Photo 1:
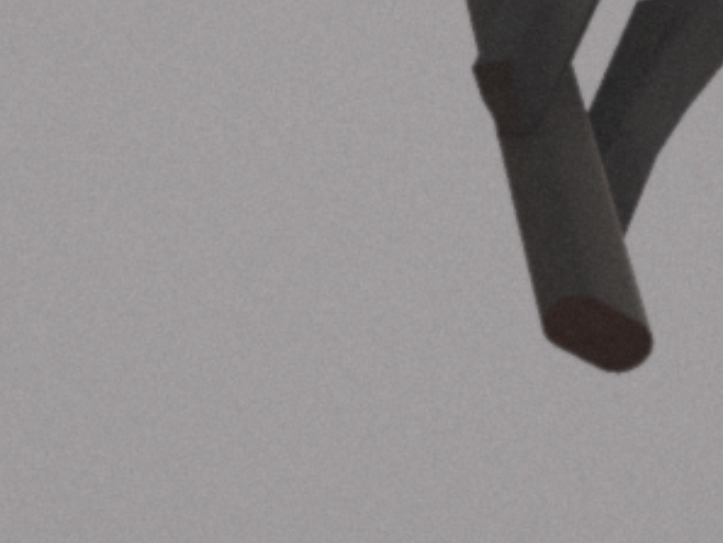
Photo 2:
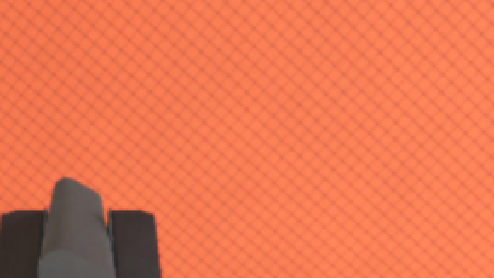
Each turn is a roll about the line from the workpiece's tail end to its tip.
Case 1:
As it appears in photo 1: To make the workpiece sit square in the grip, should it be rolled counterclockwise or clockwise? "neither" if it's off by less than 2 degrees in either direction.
clockwise
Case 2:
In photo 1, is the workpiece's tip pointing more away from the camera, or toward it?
toward
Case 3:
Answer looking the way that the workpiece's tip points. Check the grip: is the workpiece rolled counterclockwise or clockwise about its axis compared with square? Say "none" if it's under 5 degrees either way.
clockwise
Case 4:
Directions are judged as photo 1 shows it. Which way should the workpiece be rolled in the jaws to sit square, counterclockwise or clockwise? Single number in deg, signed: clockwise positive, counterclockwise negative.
29
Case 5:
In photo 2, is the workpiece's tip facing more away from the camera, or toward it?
away
